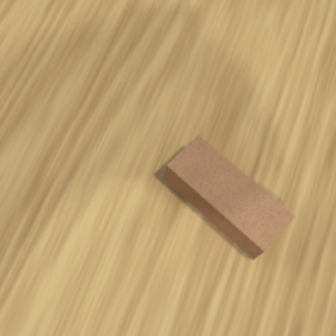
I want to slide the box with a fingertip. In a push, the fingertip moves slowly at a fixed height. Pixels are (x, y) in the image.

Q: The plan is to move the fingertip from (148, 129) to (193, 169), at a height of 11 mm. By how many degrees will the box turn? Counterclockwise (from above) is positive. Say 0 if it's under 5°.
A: 0
